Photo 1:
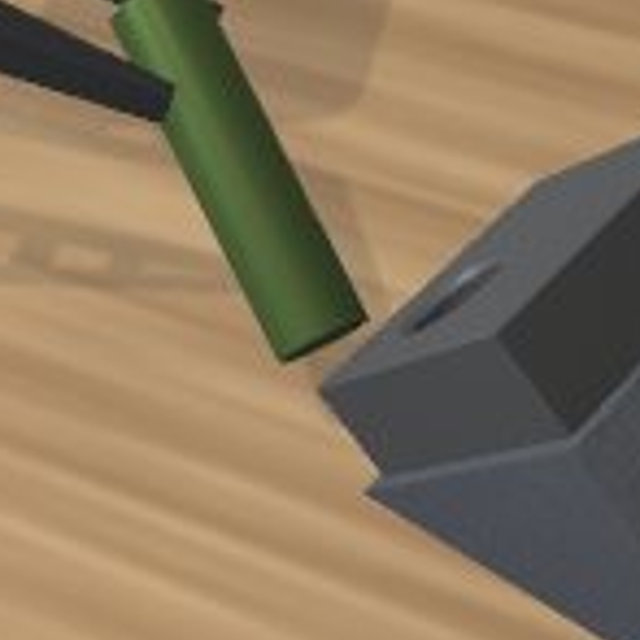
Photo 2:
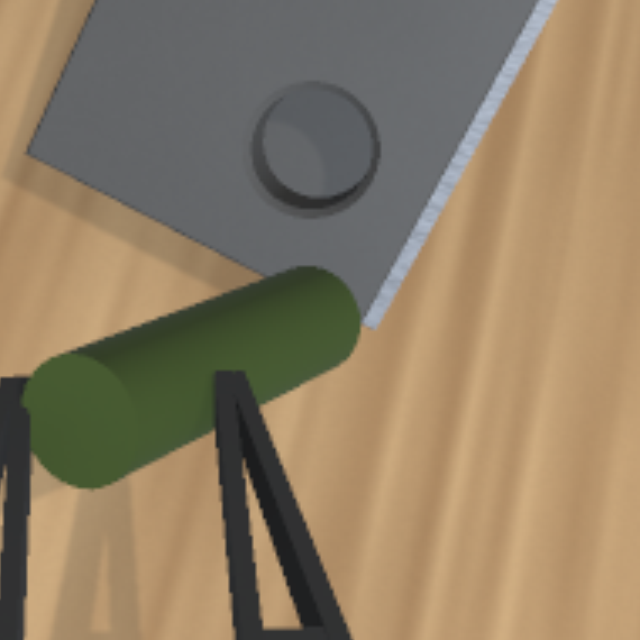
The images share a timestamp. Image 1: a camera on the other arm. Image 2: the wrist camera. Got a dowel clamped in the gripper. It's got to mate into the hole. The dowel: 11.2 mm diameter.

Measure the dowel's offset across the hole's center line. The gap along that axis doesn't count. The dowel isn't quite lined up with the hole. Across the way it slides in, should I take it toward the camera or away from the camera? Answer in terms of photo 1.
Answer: toward
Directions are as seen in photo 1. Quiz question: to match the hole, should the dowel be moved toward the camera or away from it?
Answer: Toward it
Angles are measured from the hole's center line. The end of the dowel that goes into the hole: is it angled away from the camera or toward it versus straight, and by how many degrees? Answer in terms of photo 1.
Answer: Toward the camera, 17°
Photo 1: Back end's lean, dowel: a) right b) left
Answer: a
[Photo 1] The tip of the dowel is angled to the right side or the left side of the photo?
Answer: It is angled to the left side.
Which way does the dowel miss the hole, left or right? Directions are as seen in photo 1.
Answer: left
